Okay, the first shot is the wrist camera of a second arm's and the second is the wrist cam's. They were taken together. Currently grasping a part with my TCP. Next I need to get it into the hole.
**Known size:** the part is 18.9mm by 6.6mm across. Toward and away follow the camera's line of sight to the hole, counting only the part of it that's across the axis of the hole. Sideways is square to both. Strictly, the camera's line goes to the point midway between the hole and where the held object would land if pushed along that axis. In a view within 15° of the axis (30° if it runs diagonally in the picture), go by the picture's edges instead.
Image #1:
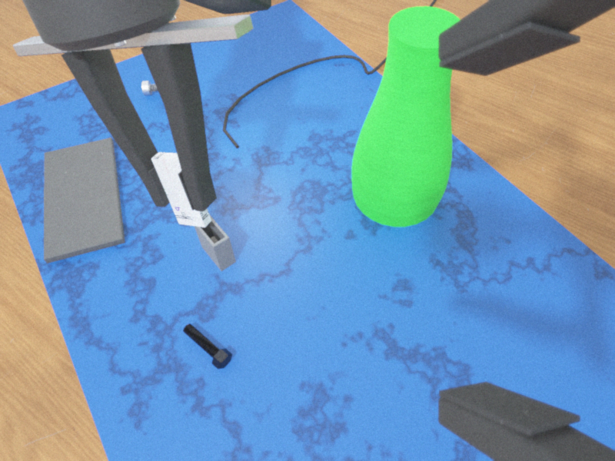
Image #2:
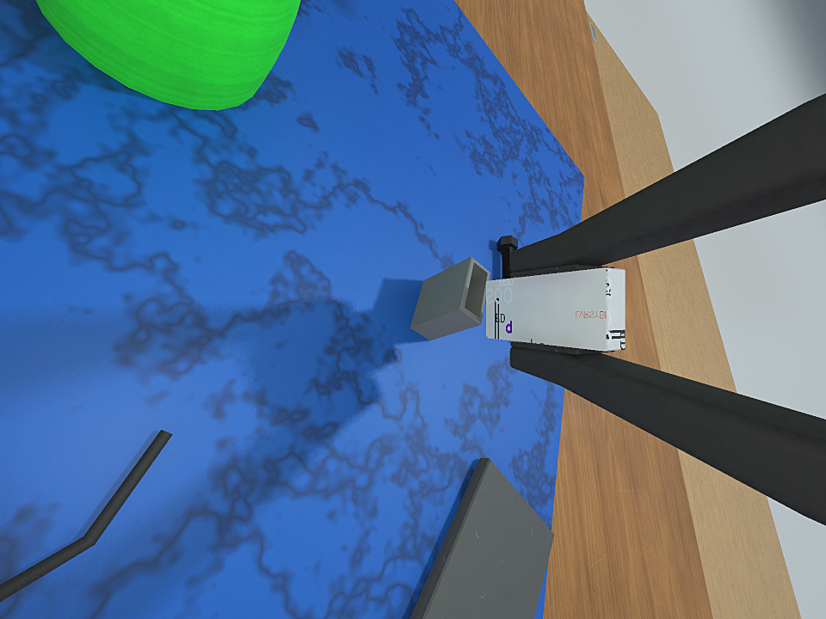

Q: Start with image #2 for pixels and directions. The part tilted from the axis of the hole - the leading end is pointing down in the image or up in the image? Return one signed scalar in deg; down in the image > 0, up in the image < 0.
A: -11

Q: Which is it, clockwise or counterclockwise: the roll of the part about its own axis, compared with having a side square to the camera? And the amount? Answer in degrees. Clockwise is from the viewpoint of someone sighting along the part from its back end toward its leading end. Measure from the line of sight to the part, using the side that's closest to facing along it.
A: 0 degrees

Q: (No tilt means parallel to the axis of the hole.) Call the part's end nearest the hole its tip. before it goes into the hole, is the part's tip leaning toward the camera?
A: no

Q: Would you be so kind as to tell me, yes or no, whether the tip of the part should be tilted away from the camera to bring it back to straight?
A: No

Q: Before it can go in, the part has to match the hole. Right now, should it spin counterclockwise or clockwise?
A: clockwise

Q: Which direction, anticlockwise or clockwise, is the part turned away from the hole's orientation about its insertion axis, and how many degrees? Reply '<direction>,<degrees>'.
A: anticlockwise,29
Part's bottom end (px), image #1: (195, 222)
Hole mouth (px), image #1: (210, 229)
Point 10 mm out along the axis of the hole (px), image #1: (207, 219)
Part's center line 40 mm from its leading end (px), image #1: (171, 161)
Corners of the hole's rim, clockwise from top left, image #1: (196, 222), (207, 215), (225, 236), (214, 243)
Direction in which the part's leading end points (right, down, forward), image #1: [0.19, 0.80, 0.58]
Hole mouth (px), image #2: (476, 289)
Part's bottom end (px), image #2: (493, 309)
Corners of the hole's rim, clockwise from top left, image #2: (474, 261), (487, 273), (479, 318), (464, 307)
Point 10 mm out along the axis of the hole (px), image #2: (499, 280)
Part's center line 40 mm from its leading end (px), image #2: (602, 309)
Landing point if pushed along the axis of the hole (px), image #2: (483, 312)
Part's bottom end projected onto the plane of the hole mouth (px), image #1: (196, 226)

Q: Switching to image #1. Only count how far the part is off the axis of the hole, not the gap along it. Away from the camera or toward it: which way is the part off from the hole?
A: away
